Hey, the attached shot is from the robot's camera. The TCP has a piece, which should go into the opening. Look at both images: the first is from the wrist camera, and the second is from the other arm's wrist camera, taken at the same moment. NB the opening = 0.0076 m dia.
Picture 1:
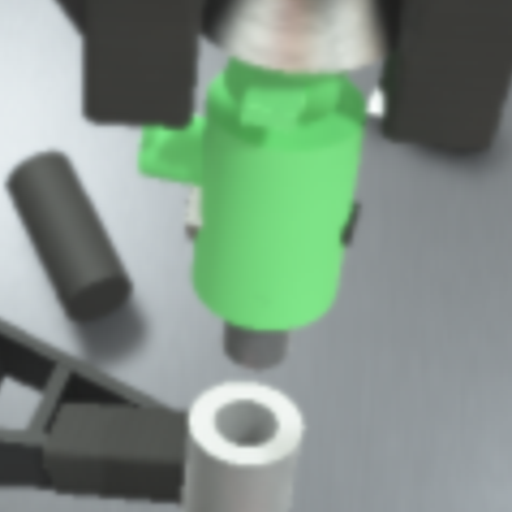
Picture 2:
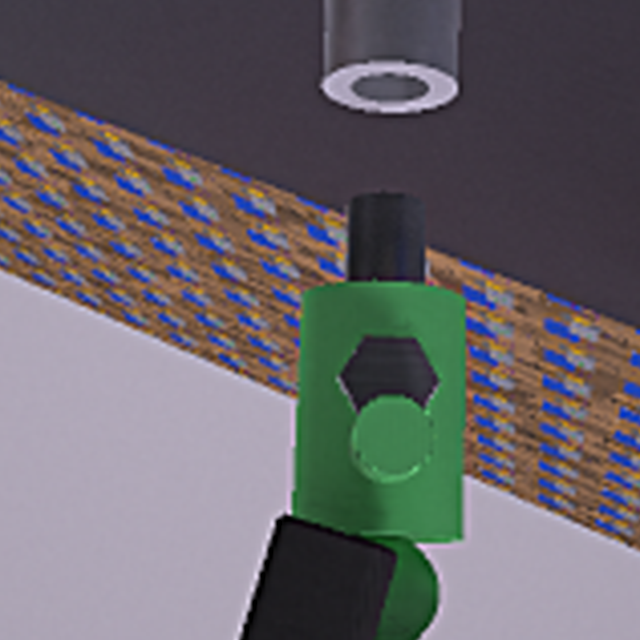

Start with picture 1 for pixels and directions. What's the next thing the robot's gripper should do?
It's lined up and straight, so slide it straight in.
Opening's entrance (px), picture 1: (246, 422)
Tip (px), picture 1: (255, 347)
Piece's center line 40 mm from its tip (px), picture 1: (297, 13)
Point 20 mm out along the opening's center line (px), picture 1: (263, 288)
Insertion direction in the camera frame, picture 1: [-0.04, 0.67, 0.74]
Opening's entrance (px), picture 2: (390, 88)
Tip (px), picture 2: (386, 203)
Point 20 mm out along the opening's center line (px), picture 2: (384, 289)
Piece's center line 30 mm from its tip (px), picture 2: (376, 527)
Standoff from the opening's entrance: 11.6 mm
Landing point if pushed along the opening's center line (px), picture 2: (390, 88)
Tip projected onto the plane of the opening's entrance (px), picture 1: (246, 422)
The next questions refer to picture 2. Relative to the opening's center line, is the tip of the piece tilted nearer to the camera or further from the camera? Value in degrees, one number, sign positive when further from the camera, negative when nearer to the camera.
0
